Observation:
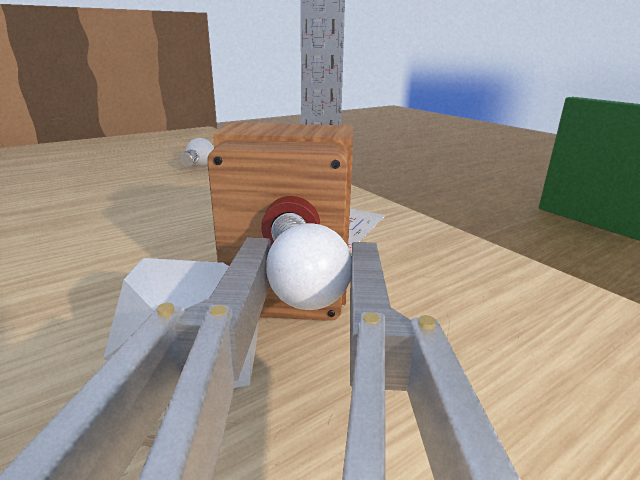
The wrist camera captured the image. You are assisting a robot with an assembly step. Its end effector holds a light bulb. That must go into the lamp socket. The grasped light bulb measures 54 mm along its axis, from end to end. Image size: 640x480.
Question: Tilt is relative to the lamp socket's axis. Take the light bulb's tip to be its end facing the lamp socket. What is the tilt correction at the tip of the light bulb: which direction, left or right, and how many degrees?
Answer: Right, 19.3°
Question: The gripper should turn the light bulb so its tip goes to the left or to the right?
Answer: So the tip goes to the right.
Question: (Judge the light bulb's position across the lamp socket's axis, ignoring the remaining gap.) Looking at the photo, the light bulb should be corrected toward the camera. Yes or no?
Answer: No
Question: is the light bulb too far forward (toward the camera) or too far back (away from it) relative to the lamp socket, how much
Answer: too far forward, 2.6 mm
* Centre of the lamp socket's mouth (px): (289, 229)
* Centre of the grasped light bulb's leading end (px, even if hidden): (288, 228)
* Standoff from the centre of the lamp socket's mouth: 5.4 mm
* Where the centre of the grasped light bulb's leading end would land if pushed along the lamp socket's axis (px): (289, 224)
